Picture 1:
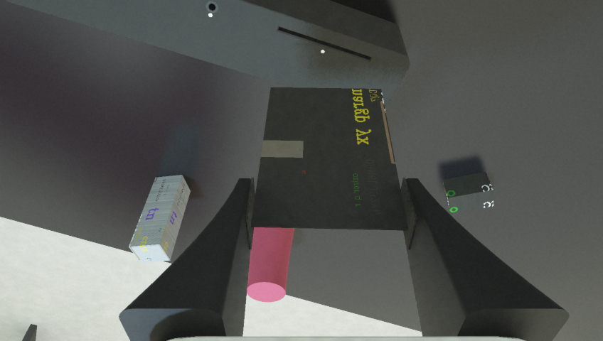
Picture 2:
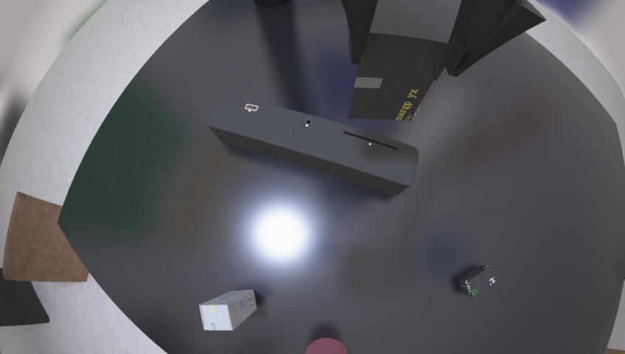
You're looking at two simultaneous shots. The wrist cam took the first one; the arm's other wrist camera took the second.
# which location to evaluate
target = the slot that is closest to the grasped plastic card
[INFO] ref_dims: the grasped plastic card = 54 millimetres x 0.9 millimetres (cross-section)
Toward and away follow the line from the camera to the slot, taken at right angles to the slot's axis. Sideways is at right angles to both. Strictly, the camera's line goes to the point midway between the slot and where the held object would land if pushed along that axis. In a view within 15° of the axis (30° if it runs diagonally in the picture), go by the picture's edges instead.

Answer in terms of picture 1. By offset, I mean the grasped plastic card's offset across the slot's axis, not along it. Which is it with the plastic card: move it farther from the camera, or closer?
Move it closer to the camera, 1 mm.
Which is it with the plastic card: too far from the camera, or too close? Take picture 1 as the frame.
Too far from the camera, 1 mm.
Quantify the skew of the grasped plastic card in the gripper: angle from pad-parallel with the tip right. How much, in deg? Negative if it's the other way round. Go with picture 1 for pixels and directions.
2
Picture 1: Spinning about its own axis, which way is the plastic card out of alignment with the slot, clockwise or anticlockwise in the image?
It's out anticlockwise.
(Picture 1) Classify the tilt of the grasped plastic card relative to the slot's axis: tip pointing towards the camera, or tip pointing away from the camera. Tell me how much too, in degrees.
0°
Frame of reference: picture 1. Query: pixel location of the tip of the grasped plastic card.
(325, 88)
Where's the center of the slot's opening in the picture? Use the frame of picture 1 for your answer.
(325, 44)
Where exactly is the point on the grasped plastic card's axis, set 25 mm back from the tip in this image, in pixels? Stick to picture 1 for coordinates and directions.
(326, 119)
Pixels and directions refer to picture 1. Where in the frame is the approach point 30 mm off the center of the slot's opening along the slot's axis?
(326, 72)
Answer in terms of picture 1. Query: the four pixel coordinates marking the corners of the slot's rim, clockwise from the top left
(279, 27), (370, 57), (369, 60), (278, 30)
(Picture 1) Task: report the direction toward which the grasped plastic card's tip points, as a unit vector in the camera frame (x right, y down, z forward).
[0.03, -0.70, 0.71]
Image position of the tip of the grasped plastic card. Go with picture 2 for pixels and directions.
(380, 118)
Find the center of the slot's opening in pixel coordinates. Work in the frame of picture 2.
(370, 140)
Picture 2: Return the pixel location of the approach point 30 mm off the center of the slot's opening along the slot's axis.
(377, 125)
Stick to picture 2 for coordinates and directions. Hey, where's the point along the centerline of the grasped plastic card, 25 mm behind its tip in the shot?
(388, 101)
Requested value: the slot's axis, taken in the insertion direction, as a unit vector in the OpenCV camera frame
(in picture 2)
[0.03, 0.29, 0.96]
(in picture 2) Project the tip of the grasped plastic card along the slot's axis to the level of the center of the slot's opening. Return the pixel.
(370, 141)
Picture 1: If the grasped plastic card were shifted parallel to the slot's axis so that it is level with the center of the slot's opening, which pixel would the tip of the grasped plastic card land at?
(324, 46)
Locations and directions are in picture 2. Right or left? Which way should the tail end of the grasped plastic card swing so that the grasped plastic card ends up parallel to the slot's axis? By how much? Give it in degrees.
0°
